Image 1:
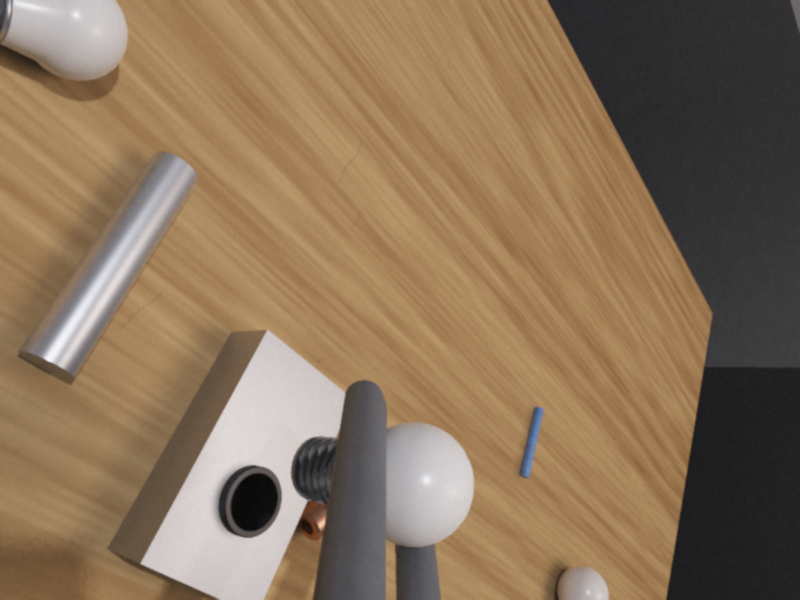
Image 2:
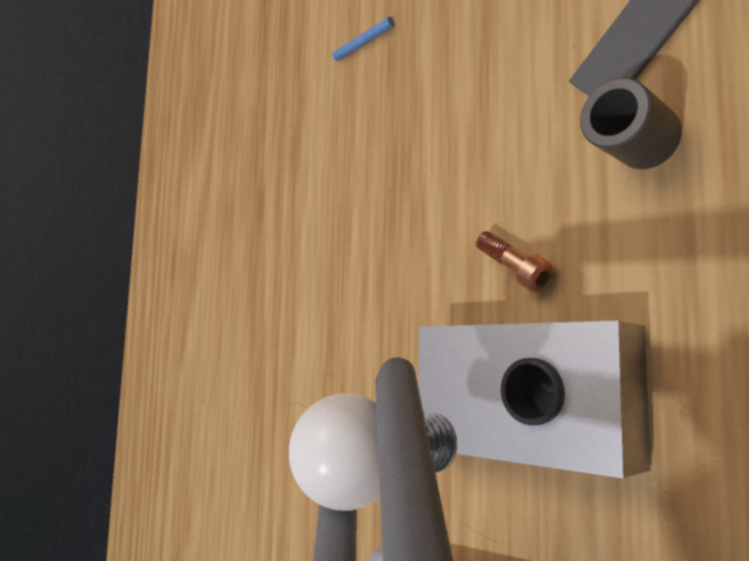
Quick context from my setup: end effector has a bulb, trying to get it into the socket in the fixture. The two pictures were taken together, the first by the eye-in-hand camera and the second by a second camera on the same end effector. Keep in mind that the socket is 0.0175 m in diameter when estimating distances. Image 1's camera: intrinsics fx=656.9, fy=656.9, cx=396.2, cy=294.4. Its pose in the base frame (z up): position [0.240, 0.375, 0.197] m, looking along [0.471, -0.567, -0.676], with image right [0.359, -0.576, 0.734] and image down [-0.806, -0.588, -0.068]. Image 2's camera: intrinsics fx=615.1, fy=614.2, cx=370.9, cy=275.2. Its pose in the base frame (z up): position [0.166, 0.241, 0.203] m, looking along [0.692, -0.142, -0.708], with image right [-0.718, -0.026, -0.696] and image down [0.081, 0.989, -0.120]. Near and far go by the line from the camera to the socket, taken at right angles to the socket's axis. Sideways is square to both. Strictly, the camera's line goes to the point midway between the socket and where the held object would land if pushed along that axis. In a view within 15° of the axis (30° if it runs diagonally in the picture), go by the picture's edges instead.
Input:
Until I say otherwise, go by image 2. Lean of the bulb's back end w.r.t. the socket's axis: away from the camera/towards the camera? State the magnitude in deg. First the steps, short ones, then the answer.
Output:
If it were straight, the bulb would be seen about 39° from end-on
It's seen about 39° from end-on
Its back end leans 39 - 39 = 0°
Answer: 0°
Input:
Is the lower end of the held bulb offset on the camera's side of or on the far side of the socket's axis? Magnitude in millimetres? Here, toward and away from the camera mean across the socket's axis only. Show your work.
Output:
Image 2: leading end at (435, 441), socket at (528, 391)
Image 1: leading end at (313, 467), socket at (254, 501)
Let g be the gap along the axis, d the offset away from image 2's camera, and s the offset downward in image 2
s ≈ 12.8 mm
In image 2 it looks 26.7 mm out along the axis: 0.5 g + 0.86 d - 0.05 s = 26.7
In image 1 it looks -11.8 mm across the axis (down is positive): -1.0 d - 0.09 s = -11.8
Solving: g = 36.4 mm, d = 10.6 mm
Answer: Far side, 10.6 mm
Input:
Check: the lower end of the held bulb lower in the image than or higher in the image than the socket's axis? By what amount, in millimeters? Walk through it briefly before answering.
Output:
Leading end at (435, 441), socket at (528, 391)
Gap along the axis ≈ 36.2 mm
Pushed straight in, it lands at (504, 433)
Its miss has a component of 40.7 px down in the image
Scale that way ≈ 3.18 px/mm
Offset = 40.7 / 3.18 = 12.8 mm
Answer: Lower, 12.8 mm
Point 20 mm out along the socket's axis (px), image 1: (295, 512)
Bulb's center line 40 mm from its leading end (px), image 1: (431, 485)
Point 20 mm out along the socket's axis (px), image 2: (493, 392)
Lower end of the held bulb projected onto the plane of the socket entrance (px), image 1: (236, 454)
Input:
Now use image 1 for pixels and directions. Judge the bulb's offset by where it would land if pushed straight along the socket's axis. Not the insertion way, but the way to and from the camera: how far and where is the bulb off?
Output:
11.3 mm too close to the camera
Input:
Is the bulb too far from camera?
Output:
No
